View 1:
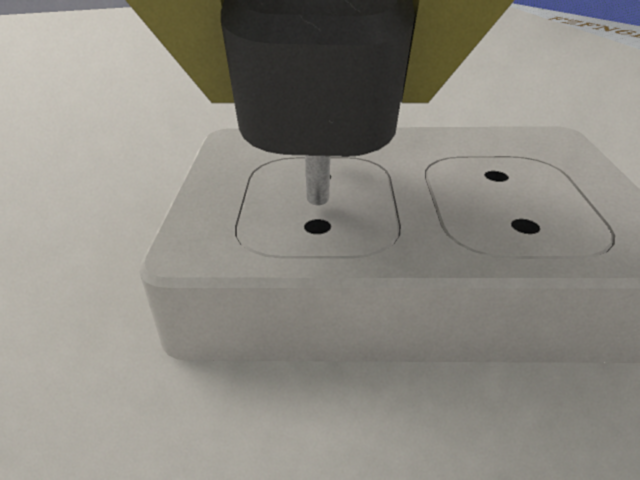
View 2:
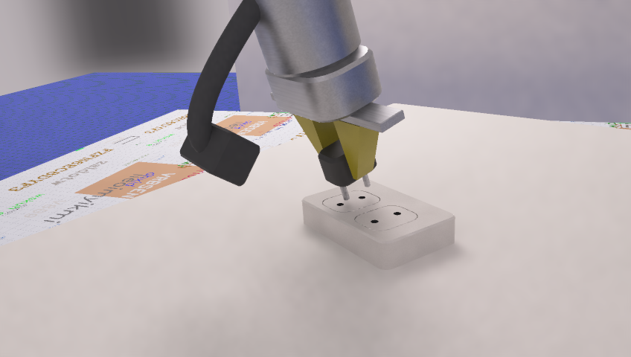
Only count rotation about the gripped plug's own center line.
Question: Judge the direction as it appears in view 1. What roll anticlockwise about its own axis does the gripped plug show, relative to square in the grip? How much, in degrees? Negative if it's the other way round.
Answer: -3
